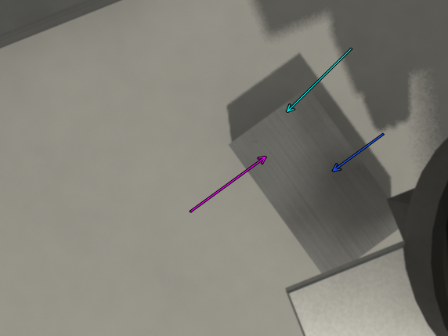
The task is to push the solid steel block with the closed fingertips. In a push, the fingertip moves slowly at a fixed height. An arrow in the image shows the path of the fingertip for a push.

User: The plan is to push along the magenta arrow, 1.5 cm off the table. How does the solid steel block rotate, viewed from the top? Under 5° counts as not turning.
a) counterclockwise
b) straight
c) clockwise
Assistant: c

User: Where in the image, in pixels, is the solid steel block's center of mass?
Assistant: (314, 182)

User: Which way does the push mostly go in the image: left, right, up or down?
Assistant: right

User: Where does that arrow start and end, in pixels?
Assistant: From (190, 211) to (265, 157)
